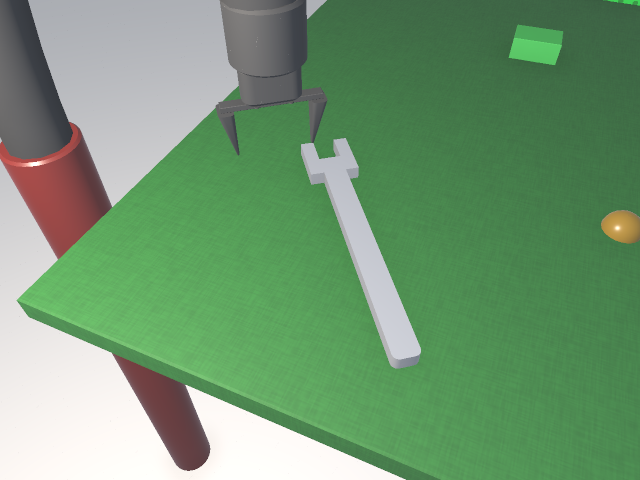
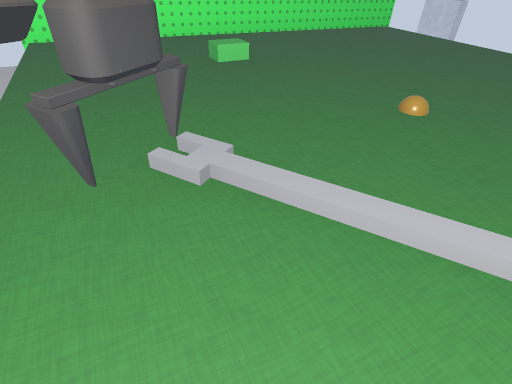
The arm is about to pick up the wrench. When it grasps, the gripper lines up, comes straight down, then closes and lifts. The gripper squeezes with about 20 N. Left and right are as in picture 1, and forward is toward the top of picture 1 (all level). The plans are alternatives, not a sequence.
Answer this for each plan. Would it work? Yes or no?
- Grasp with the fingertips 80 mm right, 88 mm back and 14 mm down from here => No
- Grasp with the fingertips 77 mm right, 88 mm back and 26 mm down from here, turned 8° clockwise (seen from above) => Yes
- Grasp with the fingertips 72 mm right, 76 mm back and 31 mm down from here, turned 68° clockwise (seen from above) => No
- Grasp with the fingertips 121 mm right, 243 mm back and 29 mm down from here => No
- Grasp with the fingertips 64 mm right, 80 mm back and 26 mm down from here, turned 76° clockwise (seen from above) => No
